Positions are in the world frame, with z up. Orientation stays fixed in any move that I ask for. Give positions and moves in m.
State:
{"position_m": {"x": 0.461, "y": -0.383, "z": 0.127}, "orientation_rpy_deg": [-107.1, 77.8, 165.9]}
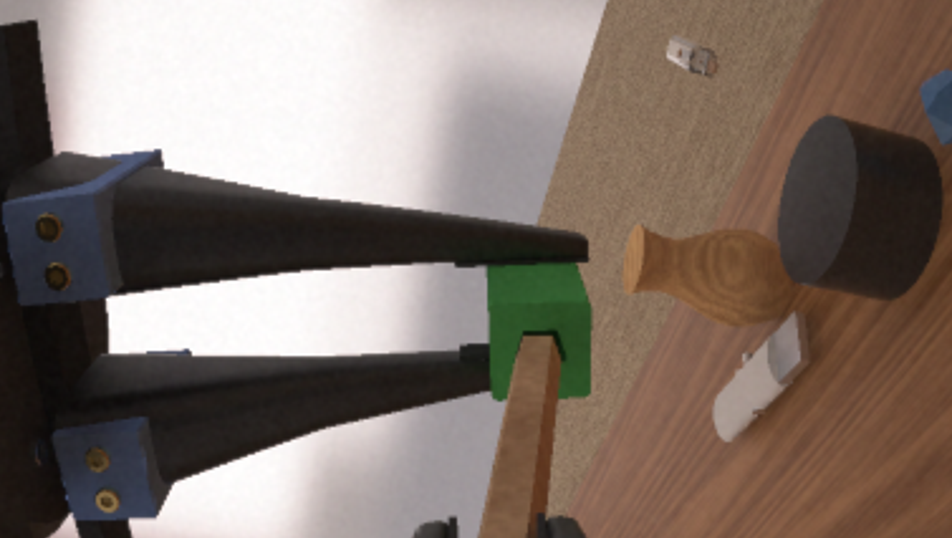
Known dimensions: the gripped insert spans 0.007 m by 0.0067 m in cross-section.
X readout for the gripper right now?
0.461 m
